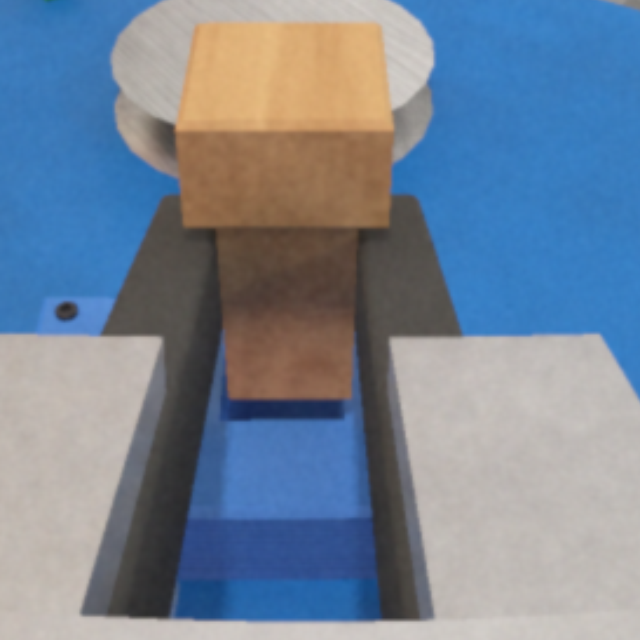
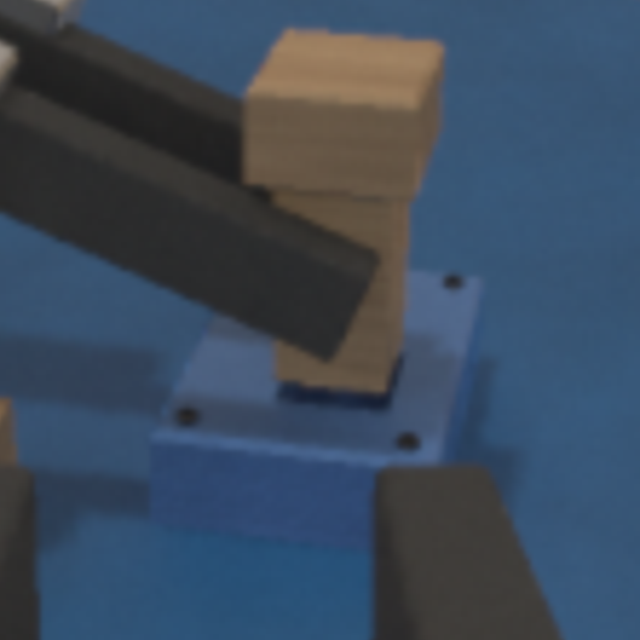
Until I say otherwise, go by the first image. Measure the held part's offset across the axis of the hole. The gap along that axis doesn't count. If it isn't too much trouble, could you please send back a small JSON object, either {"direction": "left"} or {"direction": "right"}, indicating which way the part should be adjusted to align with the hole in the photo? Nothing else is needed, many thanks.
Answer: {"direction": "left"}
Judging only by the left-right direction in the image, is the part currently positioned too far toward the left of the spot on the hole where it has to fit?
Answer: No
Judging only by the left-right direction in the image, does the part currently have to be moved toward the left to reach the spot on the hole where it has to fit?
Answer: Yes
